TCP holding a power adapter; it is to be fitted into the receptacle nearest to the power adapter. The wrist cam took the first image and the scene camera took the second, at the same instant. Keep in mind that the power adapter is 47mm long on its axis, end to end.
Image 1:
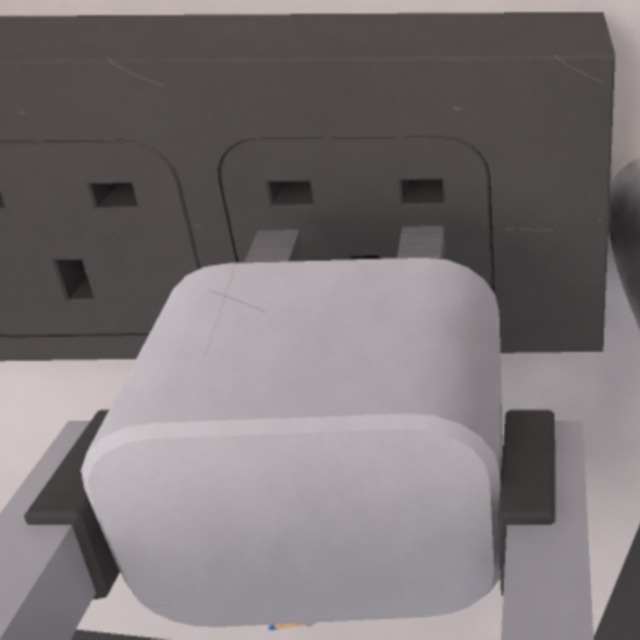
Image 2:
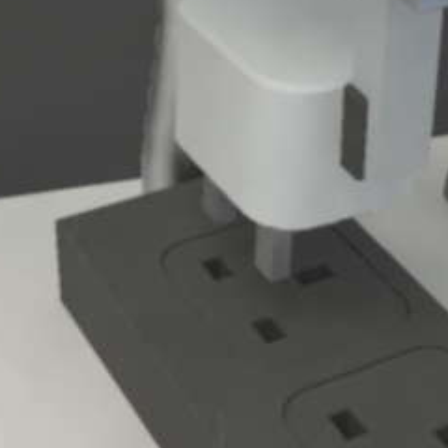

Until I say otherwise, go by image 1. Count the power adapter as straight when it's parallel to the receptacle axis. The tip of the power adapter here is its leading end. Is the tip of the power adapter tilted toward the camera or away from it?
toward
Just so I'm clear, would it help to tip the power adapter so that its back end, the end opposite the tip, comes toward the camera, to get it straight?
Yes
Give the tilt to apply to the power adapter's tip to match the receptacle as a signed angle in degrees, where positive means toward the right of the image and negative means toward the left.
+2°
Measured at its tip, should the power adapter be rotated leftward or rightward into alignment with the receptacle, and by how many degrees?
Rightward, 2°
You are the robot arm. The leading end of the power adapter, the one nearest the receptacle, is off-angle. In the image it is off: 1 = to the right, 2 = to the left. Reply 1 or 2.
2
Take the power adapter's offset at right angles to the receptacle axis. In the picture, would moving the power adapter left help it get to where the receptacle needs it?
Yes
